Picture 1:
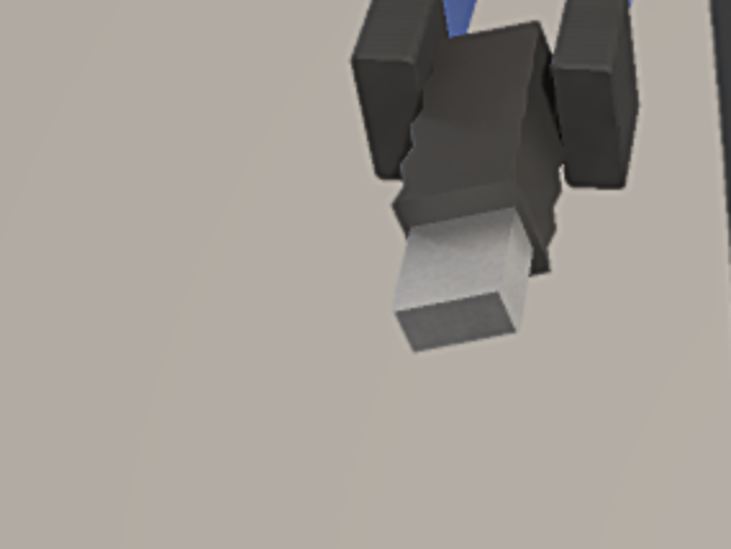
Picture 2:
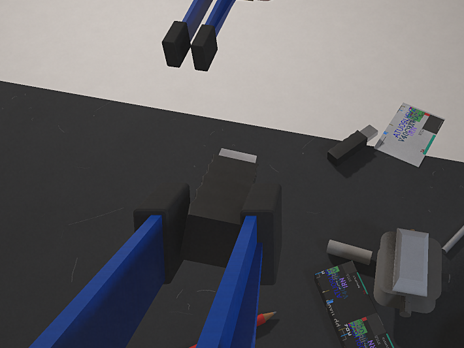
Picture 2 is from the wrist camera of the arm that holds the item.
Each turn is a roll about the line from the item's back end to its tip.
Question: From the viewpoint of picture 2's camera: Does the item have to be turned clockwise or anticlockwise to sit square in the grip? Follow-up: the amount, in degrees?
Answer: 14 deg anticlockwise
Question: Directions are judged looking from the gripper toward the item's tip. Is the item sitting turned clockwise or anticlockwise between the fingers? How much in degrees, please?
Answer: 14 deg clockwise
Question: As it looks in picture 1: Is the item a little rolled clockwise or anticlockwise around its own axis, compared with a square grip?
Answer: anticlockwise
